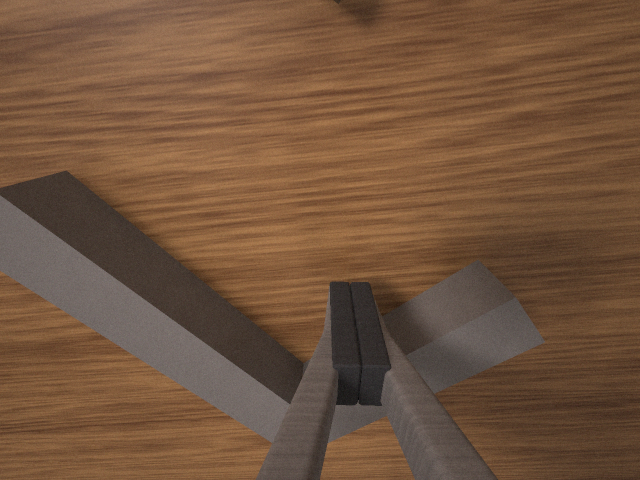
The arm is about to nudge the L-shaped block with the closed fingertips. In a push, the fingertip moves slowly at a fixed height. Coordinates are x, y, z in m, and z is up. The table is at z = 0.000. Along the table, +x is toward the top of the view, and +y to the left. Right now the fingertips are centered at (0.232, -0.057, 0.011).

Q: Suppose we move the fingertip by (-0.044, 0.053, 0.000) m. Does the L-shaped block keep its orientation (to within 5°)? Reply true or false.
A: true

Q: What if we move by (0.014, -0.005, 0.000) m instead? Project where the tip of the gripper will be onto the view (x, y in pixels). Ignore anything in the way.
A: (366, 263)
